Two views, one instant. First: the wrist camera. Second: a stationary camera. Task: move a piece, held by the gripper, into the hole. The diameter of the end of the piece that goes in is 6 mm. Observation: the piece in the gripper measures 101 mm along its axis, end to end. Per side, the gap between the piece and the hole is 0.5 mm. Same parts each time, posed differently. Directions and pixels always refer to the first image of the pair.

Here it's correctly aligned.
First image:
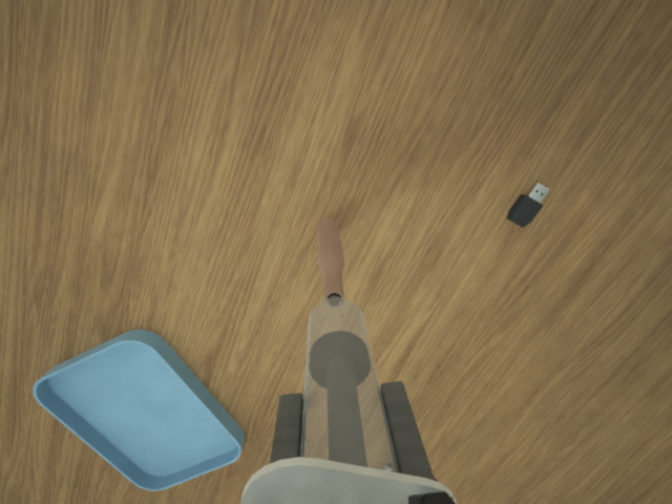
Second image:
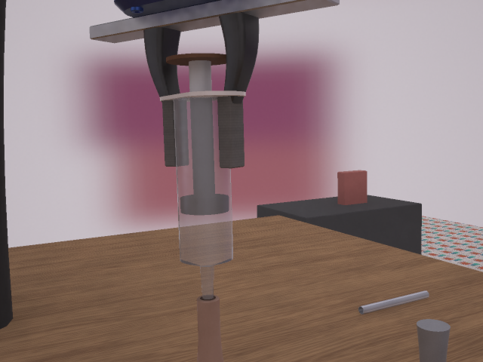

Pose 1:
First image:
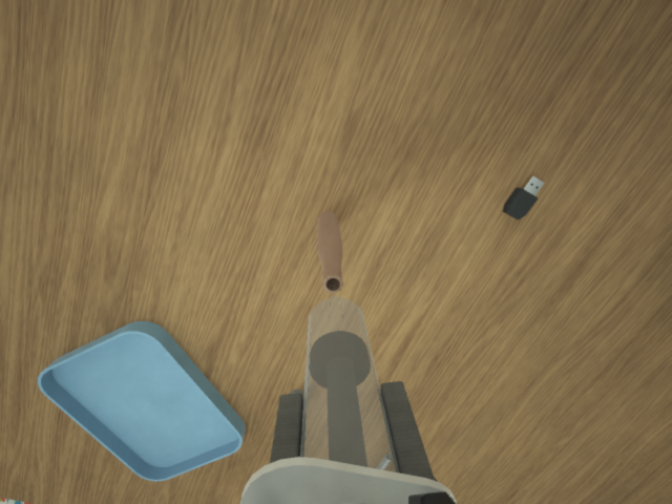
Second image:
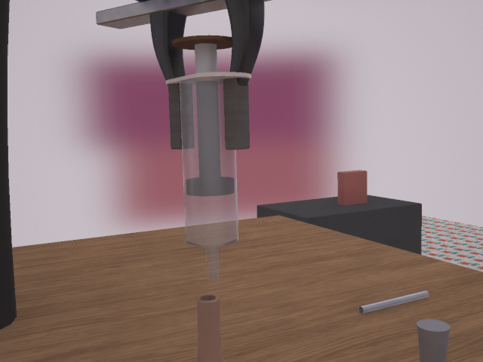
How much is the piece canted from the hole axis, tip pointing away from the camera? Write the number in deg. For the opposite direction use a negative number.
0.0
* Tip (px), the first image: (334, 299)
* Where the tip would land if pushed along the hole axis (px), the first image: (333, 292)
